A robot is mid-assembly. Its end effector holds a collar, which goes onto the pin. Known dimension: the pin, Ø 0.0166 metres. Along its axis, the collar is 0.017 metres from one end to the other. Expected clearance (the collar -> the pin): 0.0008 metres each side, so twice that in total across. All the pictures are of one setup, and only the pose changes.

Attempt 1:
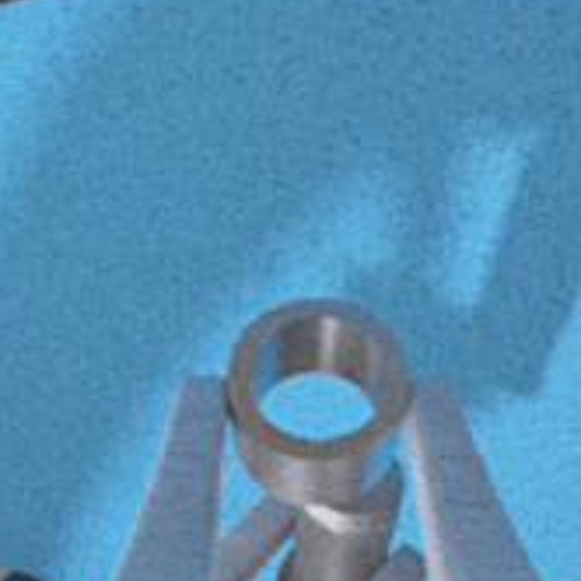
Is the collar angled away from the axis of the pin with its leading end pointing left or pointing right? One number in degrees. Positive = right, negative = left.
1
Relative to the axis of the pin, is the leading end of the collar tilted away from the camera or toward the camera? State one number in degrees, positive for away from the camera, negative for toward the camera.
2
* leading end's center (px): [315, 428]

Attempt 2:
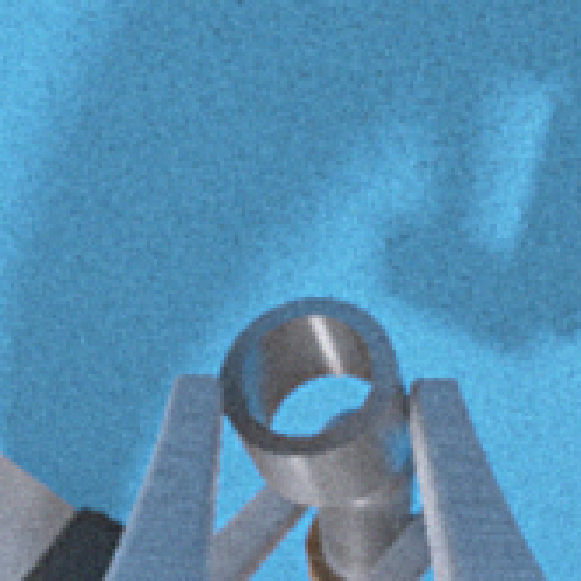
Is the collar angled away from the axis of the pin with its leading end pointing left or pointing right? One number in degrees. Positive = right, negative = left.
10
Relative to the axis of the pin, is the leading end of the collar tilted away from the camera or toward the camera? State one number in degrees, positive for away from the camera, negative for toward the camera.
-5
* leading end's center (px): [331, 430]

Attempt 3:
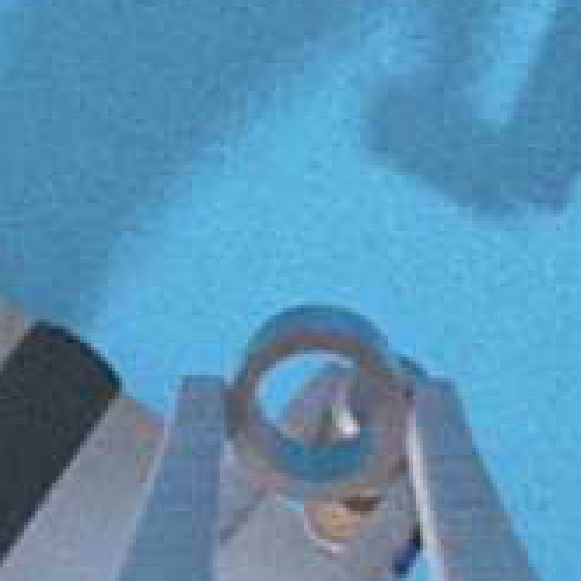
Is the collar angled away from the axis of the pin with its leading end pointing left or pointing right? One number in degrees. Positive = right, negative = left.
2
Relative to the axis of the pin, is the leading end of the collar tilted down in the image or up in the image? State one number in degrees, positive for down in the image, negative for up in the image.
-29
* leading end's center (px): [318, 384]

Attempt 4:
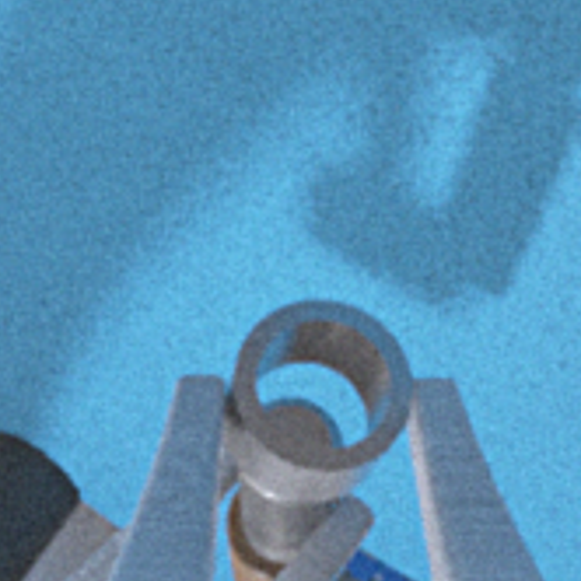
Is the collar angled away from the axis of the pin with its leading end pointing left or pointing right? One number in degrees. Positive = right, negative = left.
-7
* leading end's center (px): [305, 421]

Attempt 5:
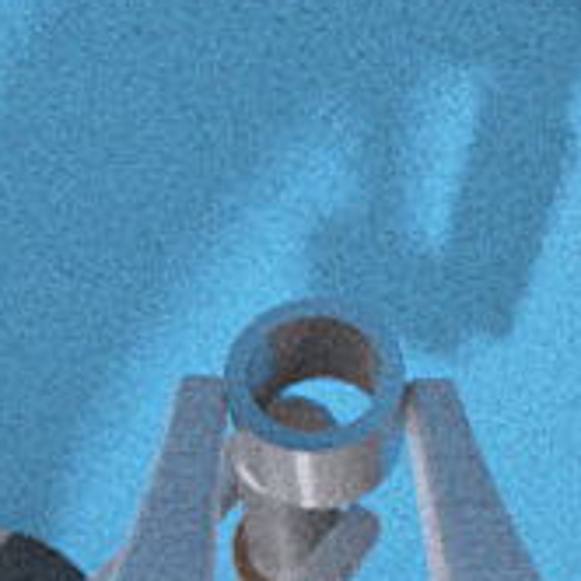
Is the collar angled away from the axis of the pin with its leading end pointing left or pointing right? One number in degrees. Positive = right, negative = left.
3
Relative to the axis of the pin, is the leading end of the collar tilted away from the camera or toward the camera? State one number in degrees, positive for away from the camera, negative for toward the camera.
-6
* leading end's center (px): [321, 433]

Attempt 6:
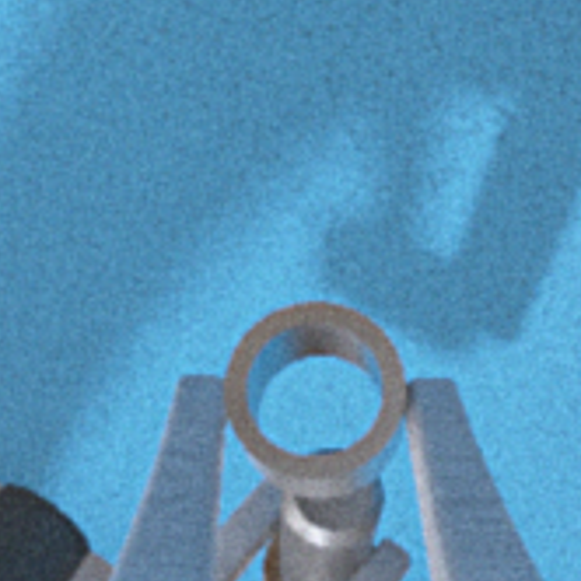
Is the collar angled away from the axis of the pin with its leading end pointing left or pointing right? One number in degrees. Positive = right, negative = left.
4
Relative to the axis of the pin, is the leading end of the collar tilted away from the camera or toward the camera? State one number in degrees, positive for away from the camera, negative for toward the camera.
8
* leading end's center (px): [321, 416]

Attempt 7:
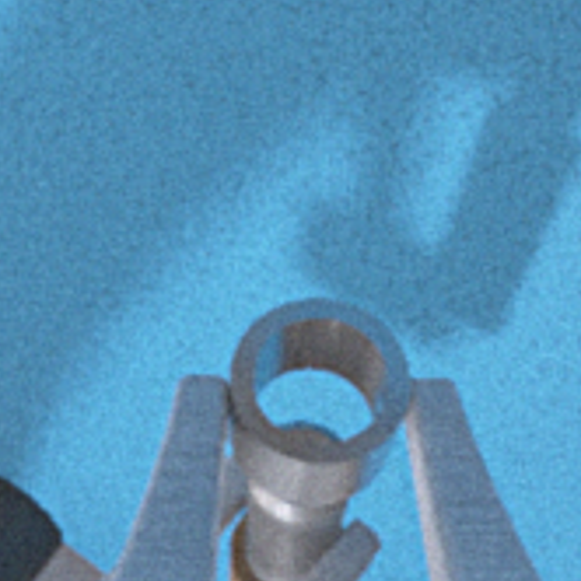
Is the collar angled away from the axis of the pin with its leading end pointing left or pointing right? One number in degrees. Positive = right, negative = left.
-1
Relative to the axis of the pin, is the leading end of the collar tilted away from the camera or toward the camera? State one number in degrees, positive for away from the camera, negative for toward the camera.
-2
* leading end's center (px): [311, 426]

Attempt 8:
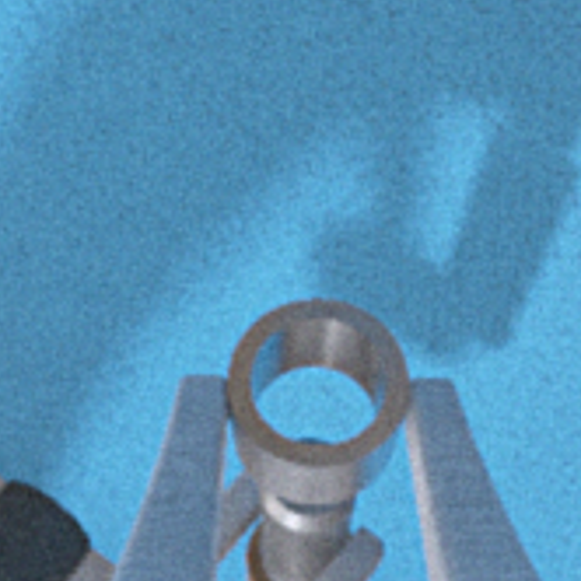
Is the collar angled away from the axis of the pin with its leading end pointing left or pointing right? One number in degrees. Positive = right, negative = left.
0
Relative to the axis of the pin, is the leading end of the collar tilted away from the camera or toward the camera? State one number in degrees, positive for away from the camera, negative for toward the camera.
0
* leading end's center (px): [314, 424]
